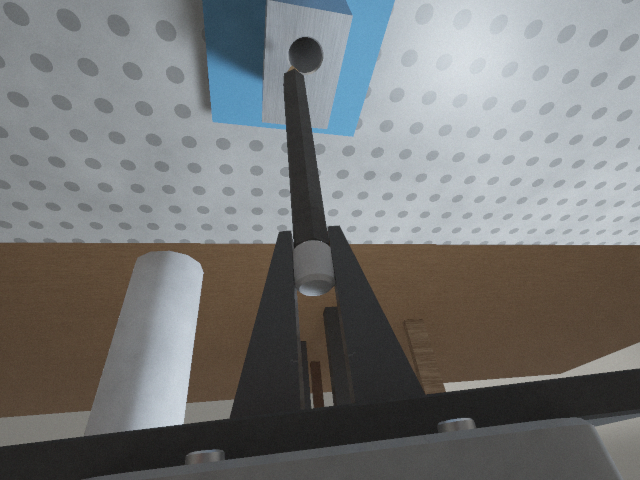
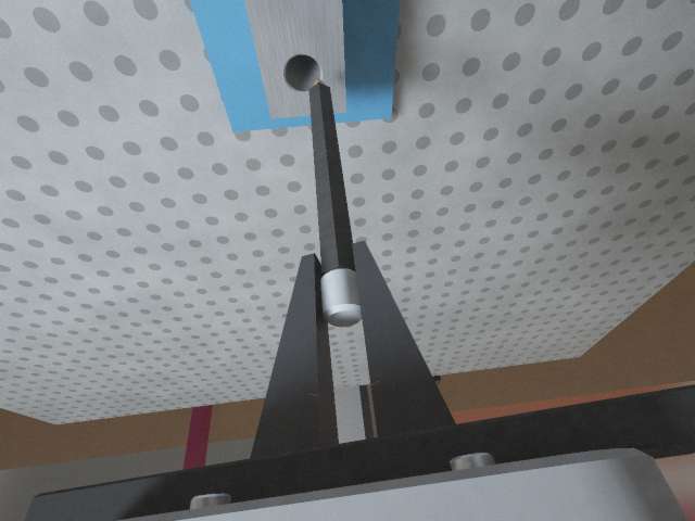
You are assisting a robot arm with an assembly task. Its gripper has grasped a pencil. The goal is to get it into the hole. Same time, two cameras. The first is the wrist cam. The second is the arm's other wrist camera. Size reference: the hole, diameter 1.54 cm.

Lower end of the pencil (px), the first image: [291, 66]
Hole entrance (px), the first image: [305, 56]
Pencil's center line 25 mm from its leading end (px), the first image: [295, 96]
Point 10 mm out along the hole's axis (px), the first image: [306, 66]
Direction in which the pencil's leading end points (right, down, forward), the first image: [-0.10, -0.79, 0.61]
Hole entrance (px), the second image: [303, 74]
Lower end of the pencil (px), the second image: [318, 79]
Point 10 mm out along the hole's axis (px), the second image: [303, 85]
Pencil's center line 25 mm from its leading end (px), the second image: [322, 111]
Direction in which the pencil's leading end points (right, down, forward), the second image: [-0.10, -0.79, 0.61]
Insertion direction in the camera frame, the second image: [-0.10, -0.79, 0.61]
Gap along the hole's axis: 9.0 mm
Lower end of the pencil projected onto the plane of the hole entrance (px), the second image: [317, 69]
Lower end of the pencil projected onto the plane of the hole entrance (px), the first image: [291, 57]
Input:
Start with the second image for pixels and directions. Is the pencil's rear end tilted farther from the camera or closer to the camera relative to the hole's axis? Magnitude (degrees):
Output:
0 deg
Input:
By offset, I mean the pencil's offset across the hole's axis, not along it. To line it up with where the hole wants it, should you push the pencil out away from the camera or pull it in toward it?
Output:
Push out
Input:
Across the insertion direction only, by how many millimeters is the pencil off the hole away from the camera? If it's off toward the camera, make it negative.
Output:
-1.7 mm
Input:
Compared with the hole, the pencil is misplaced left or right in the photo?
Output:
Right
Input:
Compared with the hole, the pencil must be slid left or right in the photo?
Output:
Left
